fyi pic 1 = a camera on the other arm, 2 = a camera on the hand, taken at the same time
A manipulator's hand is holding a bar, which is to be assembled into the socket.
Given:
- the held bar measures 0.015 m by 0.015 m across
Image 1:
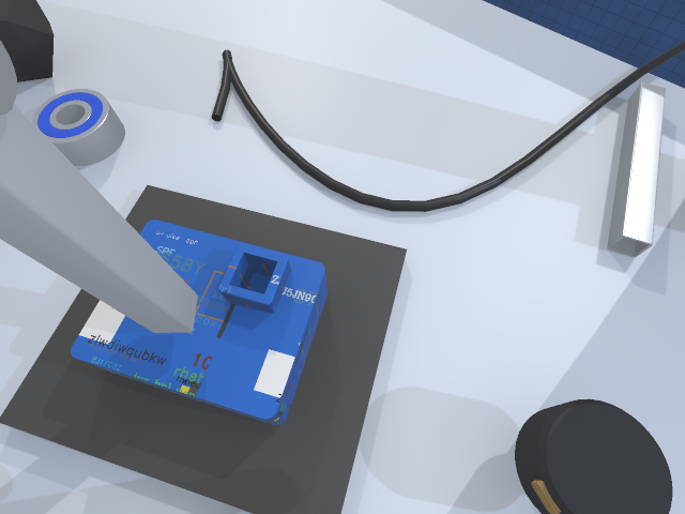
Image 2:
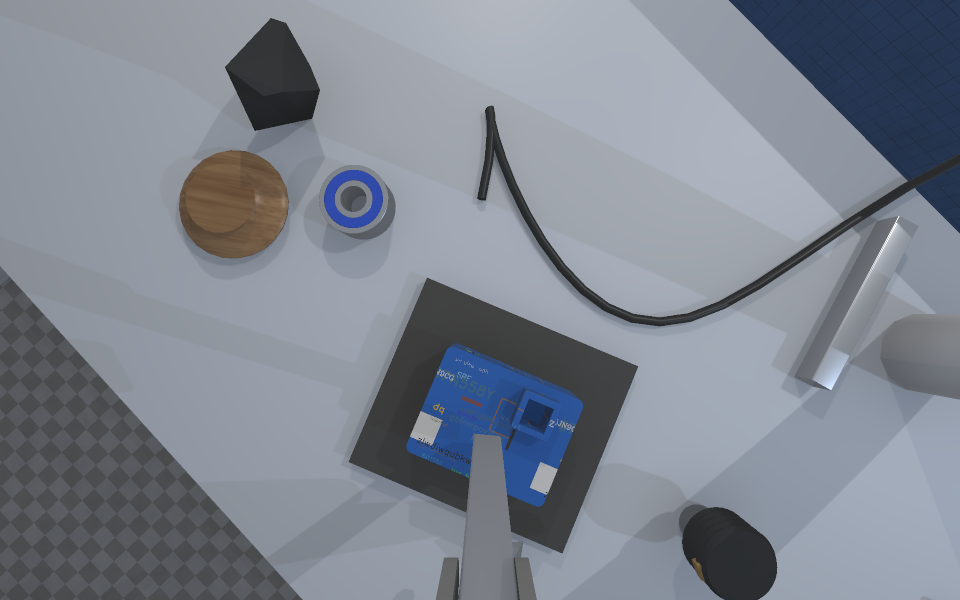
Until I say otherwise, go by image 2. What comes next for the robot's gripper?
Turn the bar 17° clockwise, as seen from its rear end. Move the bar 31 mm right and 10 mm closer to the camera. Then push it straight in.
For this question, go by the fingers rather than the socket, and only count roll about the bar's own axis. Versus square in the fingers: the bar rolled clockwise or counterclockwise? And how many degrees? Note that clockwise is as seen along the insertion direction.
5° clockwise
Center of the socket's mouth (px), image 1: [253, 272]
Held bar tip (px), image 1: [175, 313]
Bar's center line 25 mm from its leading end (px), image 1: [146, 289]
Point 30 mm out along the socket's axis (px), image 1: [235, 235]
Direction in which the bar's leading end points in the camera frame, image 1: [0.01, 0.43, 0.90]
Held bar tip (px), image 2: [486, 448]
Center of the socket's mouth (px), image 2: [536, 416]
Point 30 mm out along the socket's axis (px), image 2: [544, 432]
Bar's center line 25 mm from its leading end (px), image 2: [486, 468]
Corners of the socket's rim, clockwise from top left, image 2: [529, 398], [554, 409], [543, 434], [518, 423]
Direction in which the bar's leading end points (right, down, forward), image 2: [0.00, 0.00, 1.00]
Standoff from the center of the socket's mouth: 5 mm
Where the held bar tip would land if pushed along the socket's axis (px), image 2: [486, 445]
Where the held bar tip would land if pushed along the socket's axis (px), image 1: [180, 317]
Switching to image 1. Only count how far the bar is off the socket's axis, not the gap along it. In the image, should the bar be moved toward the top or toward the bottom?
Top
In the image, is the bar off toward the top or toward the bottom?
Bottom
